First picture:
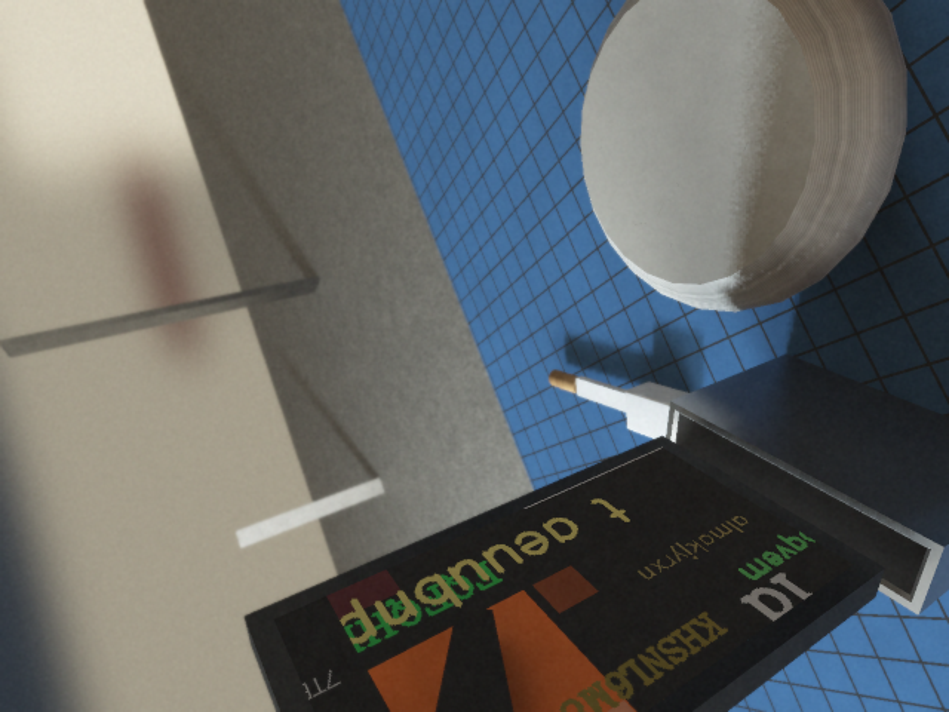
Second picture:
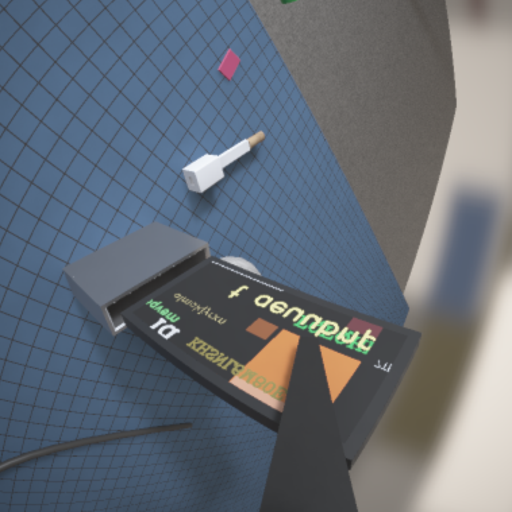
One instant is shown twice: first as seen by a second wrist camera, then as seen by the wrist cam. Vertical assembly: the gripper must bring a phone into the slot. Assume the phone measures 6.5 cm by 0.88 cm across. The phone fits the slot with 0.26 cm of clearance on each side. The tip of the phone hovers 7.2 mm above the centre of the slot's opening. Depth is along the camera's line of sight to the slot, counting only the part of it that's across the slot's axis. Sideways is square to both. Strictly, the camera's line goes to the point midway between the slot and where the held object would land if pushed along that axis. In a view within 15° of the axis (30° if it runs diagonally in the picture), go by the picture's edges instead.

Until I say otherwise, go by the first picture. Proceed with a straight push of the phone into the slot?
Yes. It's lined up and straight, so slide it straight in.
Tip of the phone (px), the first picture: (754, 505)
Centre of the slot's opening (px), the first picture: (776, 492)
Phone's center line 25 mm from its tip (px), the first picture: (689, 541)
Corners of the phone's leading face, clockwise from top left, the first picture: (662, 435), (885, 567), (876, 597), (659, 459)
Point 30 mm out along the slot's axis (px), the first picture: (699, 535)
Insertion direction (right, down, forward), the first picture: [0.85, -0.25, 0.47]
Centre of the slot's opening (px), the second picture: (162, 286)
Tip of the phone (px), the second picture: (170, 288)
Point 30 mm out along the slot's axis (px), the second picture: (197, 307)
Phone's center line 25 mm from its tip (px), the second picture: (201, 306)
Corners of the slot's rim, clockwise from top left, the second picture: (107, 308), (205, 249), (209, 268), (116, 329)
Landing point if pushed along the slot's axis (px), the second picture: (163, 283)
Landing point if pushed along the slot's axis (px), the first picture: (772, 495)
